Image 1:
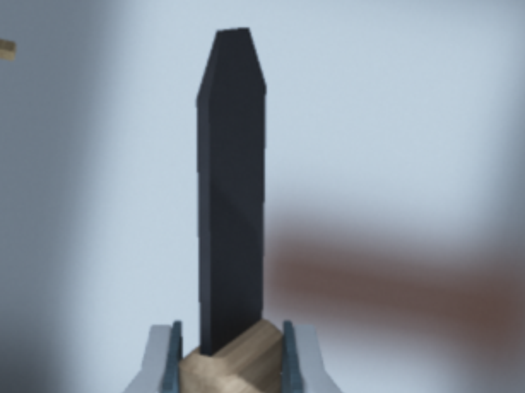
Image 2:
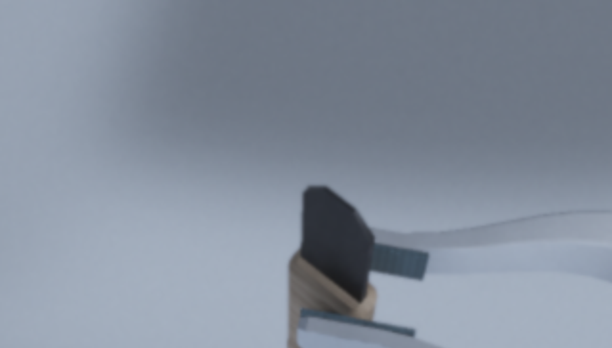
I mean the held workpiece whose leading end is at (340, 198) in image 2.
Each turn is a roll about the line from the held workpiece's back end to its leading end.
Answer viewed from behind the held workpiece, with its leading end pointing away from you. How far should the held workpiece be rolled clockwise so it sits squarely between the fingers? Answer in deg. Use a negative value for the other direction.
28
